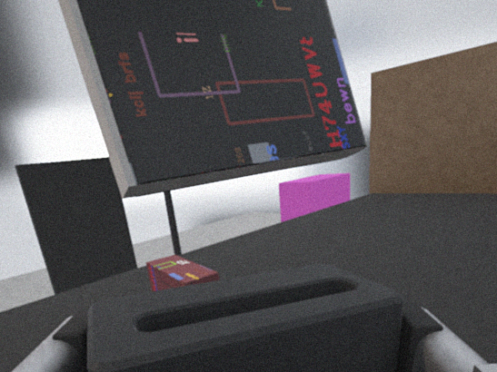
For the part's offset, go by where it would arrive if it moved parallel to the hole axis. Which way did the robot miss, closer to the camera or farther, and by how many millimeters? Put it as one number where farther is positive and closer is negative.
-5.1 mm
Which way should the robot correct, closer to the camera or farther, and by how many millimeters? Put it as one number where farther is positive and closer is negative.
+5.1 mm
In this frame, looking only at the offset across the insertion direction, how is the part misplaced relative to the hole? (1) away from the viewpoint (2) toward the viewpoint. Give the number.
2
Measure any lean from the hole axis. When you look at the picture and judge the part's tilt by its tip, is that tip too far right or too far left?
The tip is too far right.
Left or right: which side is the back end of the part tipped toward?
Left
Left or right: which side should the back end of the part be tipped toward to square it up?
Right
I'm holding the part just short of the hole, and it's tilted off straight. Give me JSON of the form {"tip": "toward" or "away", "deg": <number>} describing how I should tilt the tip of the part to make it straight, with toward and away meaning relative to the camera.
{"tip": "away", "deg": 14.0}
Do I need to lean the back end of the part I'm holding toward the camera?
Yes.
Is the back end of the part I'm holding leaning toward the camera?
No.
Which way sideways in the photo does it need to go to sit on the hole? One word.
left
